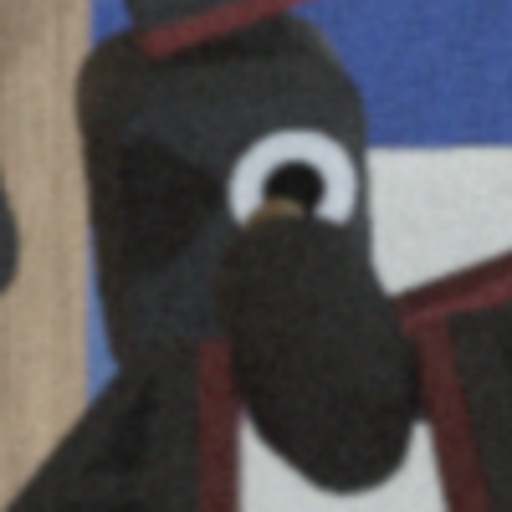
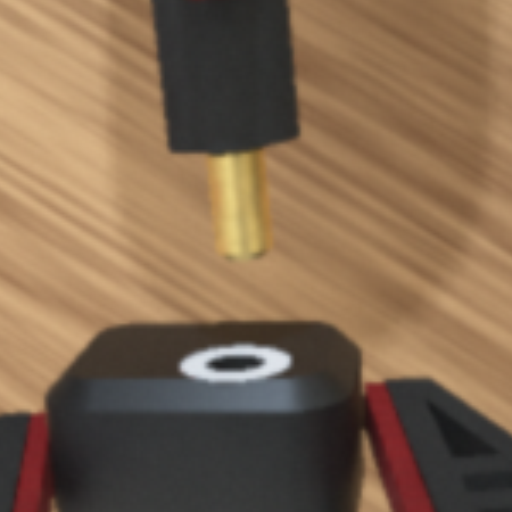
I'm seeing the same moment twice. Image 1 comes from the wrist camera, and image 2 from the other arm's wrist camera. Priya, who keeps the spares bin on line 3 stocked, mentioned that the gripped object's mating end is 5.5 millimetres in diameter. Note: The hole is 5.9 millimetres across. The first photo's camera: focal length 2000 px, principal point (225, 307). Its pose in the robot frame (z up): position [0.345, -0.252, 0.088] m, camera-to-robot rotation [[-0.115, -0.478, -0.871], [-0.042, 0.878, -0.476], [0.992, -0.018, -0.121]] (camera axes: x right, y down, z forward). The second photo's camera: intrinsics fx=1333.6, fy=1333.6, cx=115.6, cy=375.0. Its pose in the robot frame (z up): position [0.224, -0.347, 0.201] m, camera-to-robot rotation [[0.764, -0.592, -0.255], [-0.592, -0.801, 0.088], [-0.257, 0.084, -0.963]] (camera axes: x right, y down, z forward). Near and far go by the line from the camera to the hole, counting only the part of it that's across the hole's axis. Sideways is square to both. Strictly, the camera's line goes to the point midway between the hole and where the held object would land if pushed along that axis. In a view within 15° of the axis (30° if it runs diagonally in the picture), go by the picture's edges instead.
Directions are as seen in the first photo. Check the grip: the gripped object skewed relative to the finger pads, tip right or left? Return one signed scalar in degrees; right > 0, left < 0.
-7

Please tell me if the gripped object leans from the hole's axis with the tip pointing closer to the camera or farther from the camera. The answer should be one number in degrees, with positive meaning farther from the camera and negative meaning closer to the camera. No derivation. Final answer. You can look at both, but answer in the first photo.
-3

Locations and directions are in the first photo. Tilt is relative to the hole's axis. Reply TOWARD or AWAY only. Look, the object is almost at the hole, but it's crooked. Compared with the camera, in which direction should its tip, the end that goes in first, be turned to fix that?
AWAY

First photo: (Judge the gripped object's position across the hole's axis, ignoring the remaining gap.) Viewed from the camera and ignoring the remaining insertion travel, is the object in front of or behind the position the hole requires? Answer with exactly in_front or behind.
in_front

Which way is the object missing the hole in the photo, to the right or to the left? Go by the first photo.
It's missing it to the left.

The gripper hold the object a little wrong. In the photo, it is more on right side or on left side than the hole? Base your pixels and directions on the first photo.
Left side
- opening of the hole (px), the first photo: (293, 190)
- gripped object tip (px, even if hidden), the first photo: (272, 226)
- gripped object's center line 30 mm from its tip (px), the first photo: (340, 412)
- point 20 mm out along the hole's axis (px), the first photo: (335, 283)
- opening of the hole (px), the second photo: (235, 363)
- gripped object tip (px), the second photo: (245, 256)
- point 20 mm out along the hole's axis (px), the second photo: (223, 156)
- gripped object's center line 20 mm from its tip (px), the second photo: (224, 44)
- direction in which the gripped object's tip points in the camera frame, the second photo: [0.13, 0.95, 0.29]
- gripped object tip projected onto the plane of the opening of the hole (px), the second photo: (250, 353)
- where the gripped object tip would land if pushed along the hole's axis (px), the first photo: (255, 183)
